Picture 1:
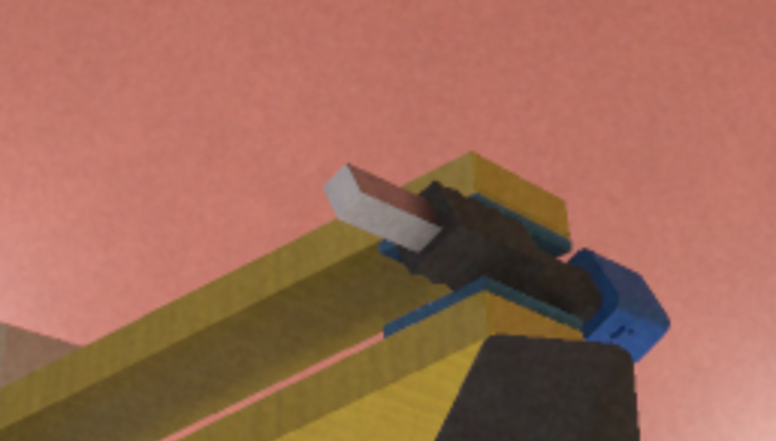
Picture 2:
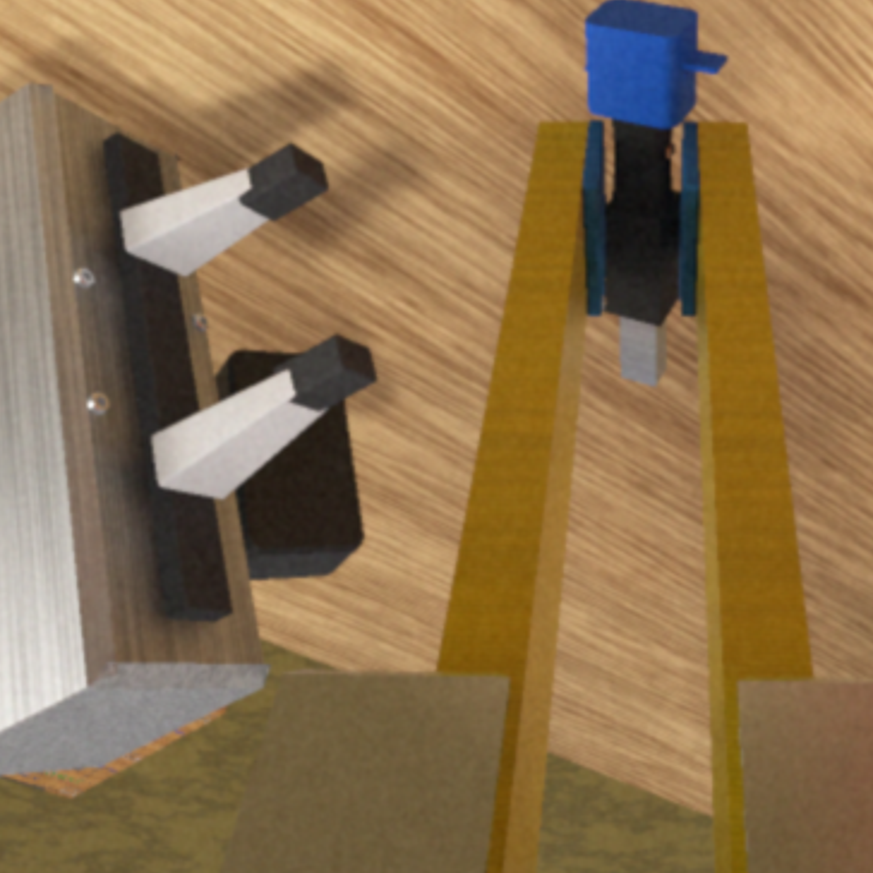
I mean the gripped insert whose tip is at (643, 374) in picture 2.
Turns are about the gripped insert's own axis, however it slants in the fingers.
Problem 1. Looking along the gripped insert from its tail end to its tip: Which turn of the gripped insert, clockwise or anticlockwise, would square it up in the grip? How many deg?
Anticlockwise, 22°

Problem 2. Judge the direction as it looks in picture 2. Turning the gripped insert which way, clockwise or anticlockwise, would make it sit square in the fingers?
Anticlockwise

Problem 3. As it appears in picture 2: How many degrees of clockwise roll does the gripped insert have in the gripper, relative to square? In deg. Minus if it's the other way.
22
